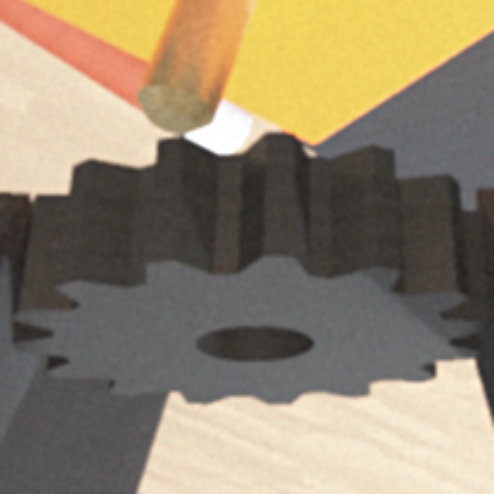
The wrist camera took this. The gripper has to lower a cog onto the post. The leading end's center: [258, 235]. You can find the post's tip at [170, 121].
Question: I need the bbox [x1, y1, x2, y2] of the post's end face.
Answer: [146, 107, 194, 134]

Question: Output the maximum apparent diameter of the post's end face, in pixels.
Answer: 51

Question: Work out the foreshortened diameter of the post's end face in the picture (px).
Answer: 22

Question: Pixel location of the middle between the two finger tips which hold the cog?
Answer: [257, 274]

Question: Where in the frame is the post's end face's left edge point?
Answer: [146, 113]

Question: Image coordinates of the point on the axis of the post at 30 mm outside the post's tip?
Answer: [81, 356]

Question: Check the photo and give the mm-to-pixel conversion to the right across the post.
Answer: 8.1

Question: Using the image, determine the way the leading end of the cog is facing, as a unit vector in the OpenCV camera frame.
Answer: [-0.03, -0.82, 0.56]

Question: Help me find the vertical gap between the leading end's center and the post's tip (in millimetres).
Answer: 12.6

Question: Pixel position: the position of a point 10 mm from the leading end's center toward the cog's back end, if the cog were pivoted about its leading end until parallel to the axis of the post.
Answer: [233, 318]

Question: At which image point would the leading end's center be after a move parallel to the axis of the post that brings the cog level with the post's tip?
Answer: [286, 141]

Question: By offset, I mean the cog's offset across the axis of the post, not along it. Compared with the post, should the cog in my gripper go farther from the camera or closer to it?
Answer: It should go farther from the camera.

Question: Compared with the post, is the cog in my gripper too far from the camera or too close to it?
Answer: It's too close to the camera.

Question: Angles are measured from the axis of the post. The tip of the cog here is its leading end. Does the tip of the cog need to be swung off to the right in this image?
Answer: Yes.

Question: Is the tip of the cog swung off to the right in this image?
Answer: No.
